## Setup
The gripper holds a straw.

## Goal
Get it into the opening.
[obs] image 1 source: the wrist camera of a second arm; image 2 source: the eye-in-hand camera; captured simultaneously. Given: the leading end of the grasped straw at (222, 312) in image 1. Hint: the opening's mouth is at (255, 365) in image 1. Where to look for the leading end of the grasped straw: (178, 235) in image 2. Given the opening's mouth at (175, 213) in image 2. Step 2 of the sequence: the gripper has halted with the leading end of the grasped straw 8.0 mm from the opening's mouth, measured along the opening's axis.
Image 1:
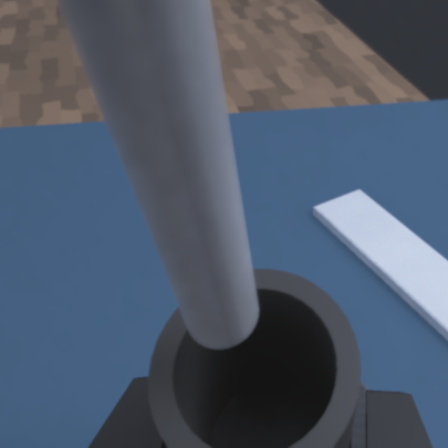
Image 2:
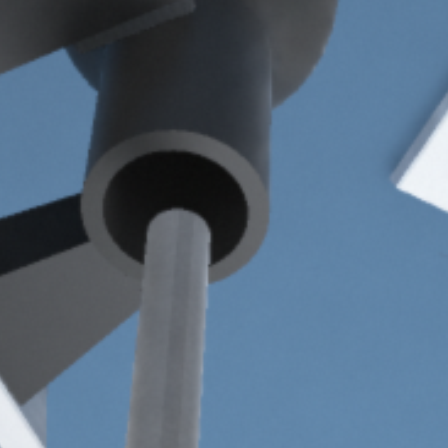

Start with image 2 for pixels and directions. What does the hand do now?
It's lined up and straight, so guide it straight in.
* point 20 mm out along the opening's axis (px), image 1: (236, 271)
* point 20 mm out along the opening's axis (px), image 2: (165, 334)
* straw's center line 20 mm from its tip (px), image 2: (168, 365)
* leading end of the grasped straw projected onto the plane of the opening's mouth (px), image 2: (182, 189)
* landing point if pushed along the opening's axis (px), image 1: (231, 345)

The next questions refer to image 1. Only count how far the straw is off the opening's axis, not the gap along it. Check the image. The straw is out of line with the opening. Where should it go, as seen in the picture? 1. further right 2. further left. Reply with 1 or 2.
1

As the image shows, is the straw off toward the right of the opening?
No
